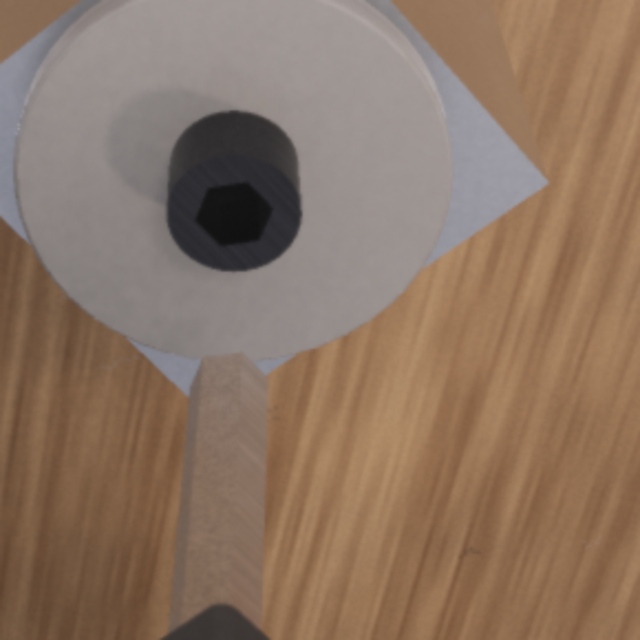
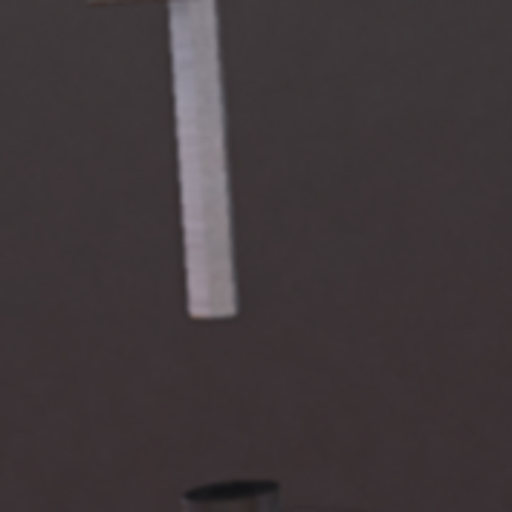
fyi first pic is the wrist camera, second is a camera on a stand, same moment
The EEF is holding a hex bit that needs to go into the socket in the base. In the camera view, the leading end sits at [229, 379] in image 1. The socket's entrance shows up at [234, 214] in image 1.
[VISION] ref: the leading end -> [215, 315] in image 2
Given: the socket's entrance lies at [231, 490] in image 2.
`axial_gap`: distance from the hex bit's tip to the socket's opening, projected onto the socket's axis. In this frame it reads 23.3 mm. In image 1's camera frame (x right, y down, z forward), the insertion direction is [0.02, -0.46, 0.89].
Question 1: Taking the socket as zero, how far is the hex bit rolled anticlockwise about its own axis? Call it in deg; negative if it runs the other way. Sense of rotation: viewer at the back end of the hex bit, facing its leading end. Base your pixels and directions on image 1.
0
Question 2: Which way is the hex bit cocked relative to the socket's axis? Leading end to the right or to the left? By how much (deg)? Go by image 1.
2° right
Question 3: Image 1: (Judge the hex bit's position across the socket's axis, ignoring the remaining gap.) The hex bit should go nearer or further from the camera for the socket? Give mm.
Nearer, 2.5 mm.
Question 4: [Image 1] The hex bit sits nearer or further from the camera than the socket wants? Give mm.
Further, 2.5 mm.
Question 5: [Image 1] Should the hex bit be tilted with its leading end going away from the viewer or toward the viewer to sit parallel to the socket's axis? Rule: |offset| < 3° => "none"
none
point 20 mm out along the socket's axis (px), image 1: [234, 333]
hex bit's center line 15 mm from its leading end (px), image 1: [222, 496]
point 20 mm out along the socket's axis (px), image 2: [217, 342]
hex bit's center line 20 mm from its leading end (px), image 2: [205, 165]
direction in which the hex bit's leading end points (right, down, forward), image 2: [0.05, 0.99, 0.10]
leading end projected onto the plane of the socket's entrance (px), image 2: [231, 486]
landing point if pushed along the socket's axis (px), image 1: [229, 236]
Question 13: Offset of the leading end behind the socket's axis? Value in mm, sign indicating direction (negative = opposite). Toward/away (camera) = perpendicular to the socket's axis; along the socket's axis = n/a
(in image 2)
+2.5
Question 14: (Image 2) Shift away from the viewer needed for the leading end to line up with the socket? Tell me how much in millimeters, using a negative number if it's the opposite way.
-2.5
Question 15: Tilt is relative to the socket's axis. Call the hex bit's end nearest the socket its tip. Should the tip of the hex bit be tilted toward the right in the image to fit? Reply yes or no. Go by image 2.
yes
